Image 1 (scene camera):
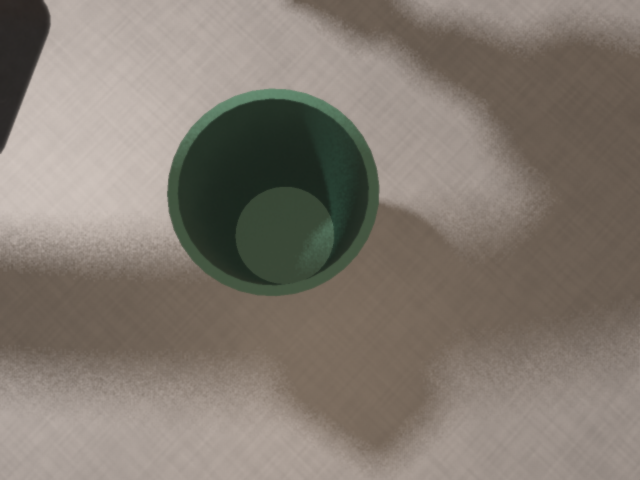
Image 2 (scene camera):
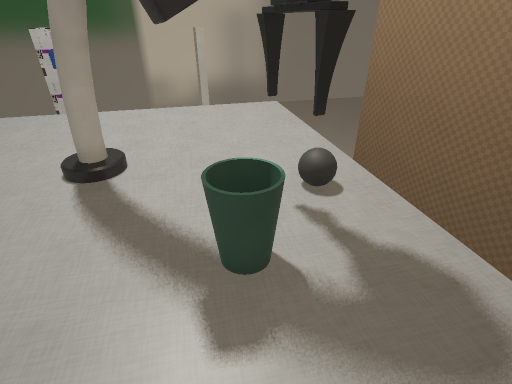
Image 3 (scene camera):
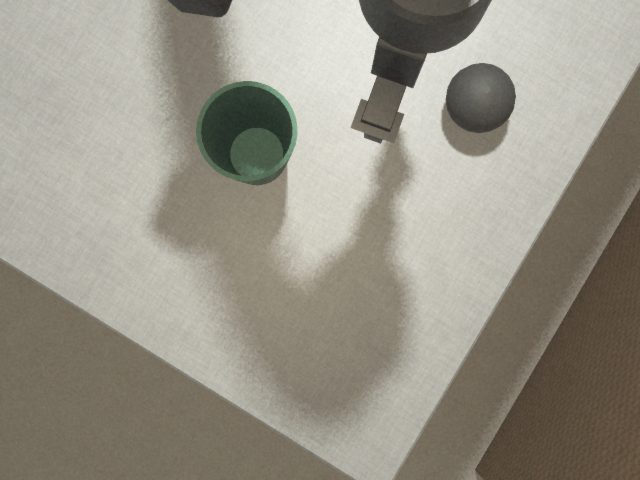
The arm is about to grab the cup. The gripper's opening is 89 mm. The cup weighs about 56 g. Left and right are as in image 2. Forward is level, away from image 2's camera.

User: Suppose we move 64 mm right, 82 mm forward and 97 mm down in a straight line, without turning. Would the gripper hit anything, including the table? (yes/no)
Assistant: no
